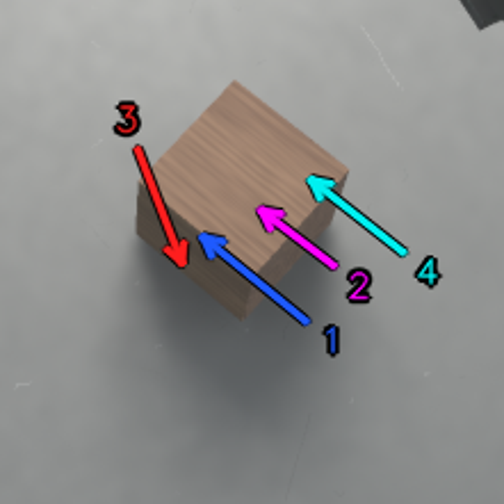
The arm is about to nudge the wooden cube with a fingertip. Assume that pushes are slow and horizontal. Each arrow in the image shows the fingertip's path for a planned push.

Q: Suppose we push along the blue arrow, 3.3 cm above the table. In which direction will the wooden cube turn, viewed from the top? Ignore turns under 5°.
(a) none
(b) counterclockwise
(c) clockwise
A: c
